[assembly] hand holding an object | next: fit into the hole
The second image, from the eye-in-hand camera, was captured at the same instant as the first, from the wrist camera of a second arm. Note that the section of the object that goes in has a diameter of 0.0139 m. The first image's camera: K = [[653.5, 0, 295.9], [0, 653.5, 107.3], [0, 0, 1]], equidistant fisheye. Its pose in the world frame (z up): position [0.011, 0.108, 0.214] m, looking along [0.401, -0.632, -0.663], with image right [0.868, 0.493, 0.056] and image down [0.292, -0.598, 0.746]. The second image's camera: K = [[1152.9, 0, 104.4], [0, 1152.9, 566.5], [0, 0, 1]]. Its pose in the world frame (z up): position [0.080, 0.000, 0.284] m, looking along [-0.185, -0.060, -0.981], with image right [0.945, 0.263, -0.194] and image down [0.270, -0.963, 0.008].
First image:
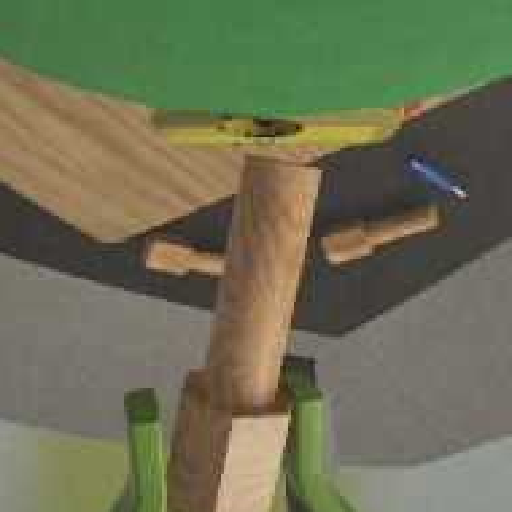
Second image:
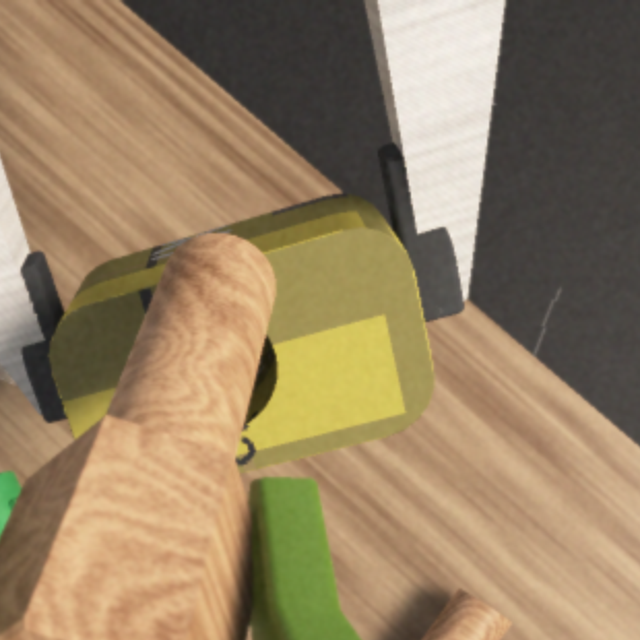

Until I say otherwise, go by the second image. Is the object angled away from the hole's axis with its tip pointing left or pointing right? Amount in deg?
right, 7°
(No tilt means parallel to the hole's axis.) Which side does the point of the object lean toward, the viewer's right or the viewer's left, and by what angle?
The viewer's right, 7°
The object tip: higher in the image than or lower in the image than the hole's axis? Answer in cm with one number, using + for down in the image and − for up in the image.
-1.34
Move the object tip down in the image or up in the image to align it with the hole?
down
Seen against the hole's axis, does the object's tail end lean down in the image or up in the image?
down
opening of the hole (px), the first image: (260, 128)
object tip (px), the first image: (283, 161)
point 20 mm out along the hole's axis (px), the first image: (260, 229)
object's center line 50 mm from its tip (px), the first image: (231, 418)
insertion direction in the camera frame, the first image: [-0.02, -0.96, 0.27]
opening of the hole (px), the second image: (211, 372)
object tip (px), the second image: (218, 286)
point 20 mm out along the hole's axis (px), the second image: (208, 421)
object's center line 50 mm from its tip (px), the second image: (131, 556)
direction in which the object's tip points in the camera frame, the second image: [0.23, -0.66, 0.72]
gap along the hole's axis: 0.92 cm
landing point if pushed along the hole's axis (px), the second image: (219, 270)
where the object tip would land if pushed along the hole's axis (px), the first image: (282, 111)
